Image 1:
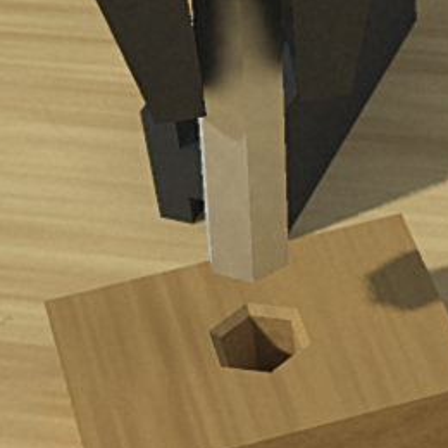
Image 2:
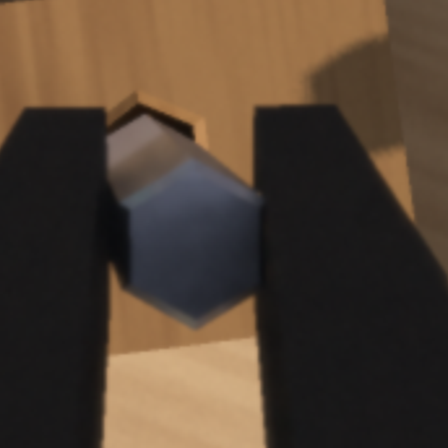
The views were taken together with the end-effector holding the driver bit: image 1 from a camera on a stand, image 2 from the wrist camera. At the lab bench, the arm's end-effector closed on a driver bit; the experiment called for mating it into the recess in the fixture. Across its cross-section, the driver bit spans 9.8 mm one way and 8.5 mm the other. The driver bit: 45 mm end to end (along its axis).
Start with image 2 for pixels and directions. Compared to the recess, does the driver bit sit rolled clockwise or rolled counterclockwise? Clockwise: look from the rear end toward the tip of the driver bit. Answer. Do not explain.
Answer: clockwise
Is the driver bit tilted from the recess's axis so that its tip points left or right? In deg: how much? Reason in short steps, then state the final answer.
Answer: Tip at [145, 176]
30 mm back along its center line: [175, 217]
If it were straight, that would be at [137, 221]
The difference has a component of 37.3 px right
At about 15.56 px/mm, that's 37.3 / 15.56 = 2.4 mm
Its rear end leans asin(2.4 / 30) = 5° that way, so its tip points left
Final answer: 5° left
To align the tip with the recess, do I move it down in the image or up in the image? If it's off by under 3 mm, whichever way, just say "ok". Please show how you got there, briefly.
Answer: Tip at [145, 176], recess at [146, 162]
Gap along the axis ≈ 12.5 mm
Pushed straight in, it lands at [147, 161]
Its miss has a component of 0.3 px up in the image
Scale that way ≈ 11.75 px/mm
Offset = 0.3 / 11.75 = 0.0 mm
Final answer: ok
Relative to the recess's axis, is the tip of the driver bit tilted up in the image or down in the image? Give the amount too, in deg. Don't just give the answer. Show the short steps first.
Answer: Tip at [145, 176]
30 mm back along its center line: [175, 217]
If it were straight, that would be at [137, 221]
The difference has a component of 4.0 px up in the image
At about 15.63 px/mm, that's 4.0 / 15.63 = 0.3 mm
Its rear end leans asin(0.3 / 30) = 1° that way, so its tip points down in the image
Final answer: 1° down
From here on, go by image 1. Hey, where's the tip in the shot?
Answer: [248, 258]
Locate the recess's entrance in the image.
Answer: [259, 337]
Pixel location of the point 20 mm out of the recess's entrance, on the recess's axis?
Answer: [239, 208]
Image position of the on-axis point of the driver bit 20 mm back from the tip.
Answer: [240, 115]
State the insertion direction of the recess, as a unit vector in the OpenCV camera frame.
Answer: [0.05, 0.68, 0.73]
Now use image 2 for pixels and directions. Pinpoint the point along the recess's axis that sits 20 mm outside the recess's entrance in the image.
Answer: [142, 186]
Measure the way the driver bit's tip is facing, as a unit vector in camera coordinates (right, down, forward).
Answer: [-0.05, 0.04, 1.00]
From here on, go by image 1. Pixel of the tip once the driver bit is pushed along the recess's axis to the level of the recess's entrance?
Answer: [260, 337]
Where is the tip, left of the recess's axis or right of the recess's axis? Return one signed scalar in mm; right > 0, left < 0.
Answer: 0.1
